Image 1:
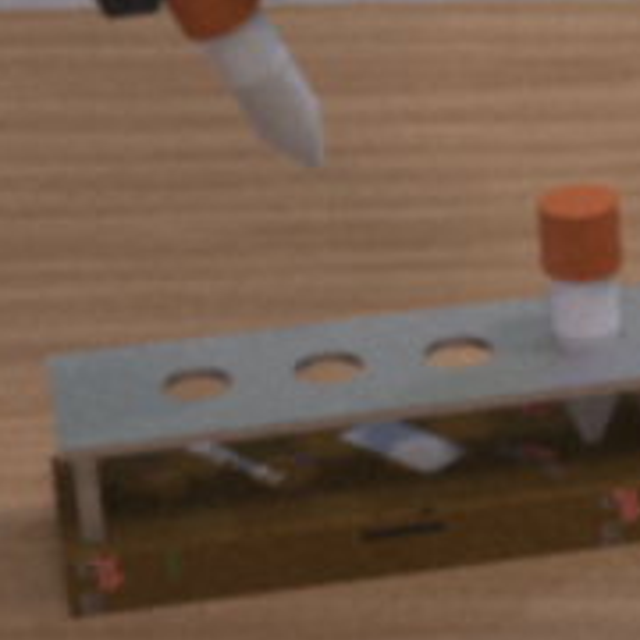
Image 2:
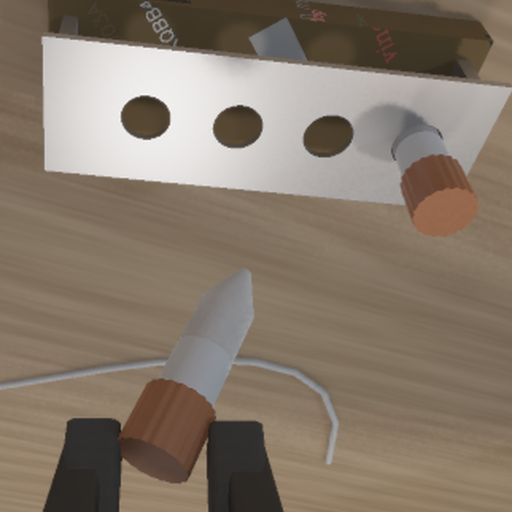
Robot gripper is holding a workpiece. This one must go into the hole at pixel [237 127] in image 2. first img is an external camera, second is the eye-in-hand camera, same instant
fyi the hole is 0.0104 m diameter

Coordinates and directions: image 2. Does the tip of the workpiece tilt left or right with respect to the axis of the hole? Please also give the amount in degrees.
24° right
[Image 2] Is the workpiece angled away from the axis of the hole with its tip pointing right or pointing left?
right
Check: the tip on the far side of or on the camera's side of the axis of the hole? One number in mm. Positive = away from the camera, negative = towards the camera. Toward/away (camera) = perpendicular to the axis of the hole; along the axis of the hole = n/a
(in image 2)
7
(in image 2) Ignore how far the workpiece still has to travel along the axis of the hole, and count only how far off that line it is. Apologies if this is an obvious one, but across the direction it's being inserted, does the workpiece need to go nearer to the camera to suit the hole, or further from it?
nearer
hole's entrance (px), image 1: (328, 367)
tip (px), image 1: (315, 165)
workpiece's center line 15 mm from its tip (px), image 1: (266, 86)
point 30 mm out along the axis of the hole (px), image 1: (310, 180)
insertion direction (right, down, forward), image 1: [0.02, 0.90, 0.44]
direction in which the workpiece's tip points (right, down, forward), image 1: [0.36, 0.71, 0.60]
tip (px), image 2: (244, 272)
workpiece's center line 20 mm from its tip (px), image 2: (201, 360)
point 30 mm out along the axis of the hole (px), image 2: (248, 222)
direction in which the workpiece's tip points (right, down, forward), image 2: [0.42, -0.72, 0.56]
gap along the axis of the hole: 35 mm
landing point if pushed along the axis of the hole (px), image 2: (233, 156)
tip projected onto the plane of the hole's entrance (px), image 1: (336, 388)
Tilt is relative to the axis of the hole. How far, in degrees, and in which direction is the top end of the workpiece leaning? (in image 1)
22° to the left
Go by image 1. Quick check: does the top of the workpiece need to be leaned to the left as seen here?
No.
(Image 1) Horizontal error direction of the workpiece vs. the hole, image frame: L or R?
R
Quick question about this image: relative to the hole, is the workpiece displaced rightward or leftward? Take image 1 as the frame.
It's displaced rightward.
